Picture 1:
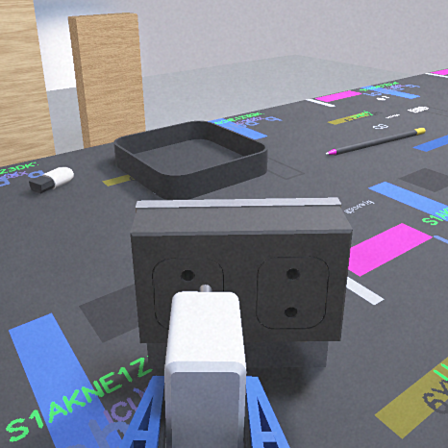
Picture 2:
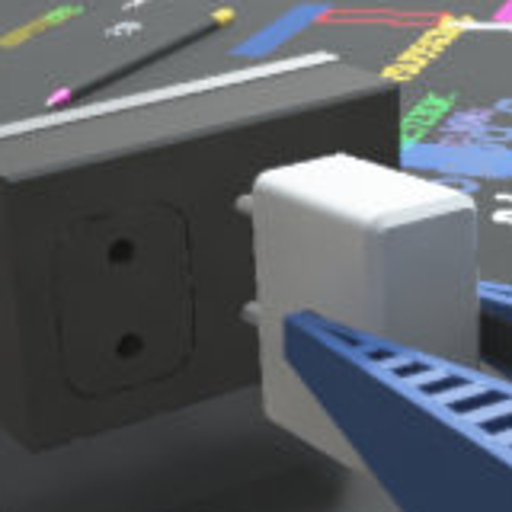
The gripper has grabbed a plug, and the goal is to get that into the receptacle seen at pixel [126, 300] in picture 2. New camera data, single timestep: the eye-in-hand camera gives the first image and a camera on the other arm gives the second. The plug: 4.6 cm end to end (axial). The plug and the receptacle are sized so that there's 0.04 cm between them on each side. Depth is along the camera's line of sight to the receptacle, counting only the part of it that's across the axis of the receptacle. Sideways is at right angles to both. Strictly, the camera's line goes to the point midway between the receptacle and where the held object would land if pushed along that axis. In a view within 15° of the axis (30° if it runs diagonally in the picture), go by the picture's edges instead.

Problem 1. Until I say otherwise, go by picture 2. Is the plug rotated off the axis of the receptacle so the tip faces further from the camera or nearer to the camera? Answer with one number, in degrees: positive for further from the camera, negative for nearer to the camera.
1
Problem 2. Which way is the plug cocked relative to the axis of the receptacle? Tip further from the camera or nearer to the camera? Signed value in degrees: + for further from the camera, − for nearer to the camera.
1
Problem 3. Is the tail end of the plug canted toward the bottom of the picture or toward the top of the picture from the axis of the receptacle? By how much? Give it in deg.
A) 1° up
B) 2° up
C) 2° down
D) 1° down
B
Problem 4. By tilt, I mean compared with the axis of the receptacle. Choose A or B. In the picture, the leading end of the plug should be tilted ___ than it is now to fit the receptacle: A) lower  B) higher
B
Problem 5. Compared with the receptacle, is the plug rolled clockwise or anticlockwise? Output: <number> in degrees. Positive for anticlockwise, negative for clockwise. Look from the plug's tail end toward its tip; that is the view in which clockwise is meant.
-2
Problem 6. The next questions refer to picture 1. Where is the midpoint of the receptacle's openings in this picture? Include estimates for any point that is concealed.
[188, 295]
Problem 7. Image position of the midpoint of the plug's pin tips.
[205, 313]
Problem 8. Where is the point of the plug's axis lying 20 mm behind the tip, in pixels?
[205, 356]
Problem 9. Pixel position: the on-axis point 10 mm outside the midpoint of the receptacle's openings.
[187, 312]
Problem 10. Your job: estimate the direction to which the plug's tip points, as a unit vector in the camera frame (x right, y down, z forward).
[0.00, -0.32, 0.95]
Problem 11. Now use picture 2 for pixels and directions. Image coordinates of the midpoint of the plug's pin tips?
[246, 260]
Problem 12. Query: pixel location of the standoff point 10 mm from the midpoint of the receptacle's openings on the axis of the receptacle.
[153, 319]
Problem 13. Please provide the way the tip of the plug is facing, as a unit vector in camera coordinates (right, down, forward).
[-0.38, -0.16, 0.91]
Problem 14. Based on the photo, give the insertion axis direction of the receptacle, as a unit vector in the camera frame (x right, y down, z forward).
[-0.38, -0.21, 0.90]
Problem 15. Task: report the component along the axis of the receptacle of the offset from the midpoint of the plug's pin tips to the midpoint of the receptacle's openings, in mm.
30
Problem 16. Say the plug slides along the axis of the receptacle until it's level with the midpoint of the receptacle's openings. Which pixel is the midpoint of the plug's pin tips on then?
[153, 210]
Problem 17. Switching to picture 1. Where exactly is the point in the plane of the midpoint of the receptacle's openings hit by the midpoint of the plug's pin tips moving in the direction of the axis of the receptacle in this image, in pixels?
[205, 261]
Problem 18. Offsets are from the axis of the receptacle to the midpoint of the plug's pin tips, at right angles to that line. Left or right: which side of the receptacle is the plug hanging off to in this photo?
right
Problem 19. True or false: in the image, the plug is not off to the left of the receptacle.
True
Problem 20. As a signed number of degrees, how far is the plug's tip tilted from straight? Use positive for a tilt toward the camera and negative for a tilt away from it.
-3°
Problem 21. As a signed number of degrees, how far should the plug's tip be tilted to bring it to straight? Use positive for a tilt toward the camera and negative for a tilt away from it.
+3°
